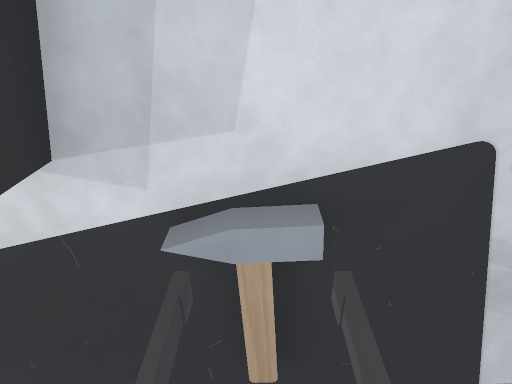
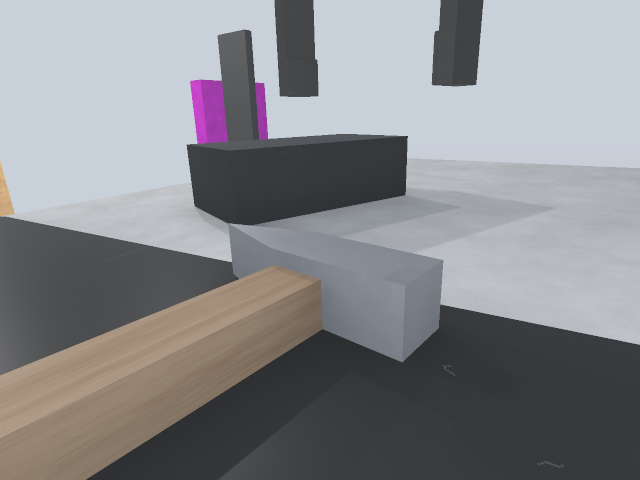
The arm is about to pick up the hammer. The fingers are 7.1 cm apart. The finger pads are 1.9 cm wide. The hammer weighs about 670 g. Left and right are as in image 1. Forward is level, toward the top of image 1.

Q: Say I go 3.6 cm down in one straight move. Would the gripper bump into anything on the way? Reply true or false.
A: false
